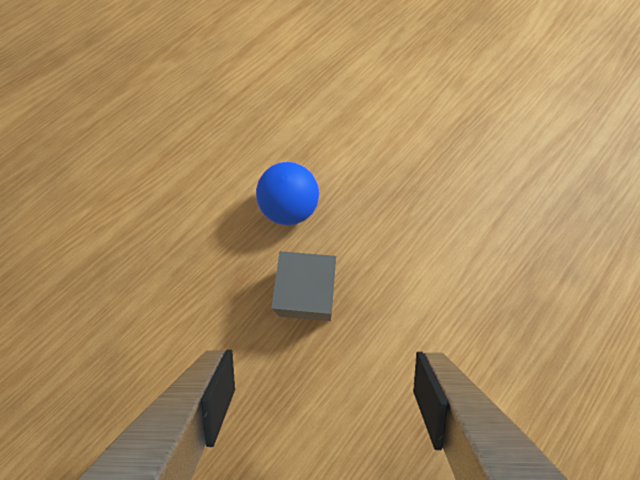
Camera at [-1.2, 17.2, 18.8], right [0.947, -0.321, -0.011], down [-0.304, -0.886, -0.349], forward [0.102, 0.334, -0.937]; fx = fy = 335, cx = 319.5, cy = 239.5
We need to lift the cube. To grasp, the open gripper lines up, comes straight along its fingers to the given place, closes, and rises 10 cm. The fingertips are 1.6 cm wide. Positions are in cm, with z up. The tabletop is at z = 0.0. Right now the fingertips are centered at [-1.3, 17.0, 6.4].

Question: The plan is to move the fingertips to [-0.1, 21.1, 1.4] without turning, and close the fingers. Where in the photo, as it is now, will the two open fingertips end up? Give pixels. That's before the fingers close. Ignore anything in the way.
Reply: [262, 283] and [379, 284]

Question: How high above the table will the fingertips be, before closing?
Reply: 1.4 cm

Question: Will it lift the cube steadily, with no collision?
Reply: Yes.

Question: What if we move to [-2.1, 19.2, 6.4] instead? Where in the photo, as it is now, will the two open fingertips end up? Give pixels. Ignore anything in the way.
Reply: [200, 317] and [370, 318]

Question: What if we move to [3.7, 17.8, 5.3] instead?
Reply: [357, 305] and [513, 307]

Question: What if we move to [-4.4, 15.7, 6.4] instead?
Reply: [150, 445] and [342, 448]
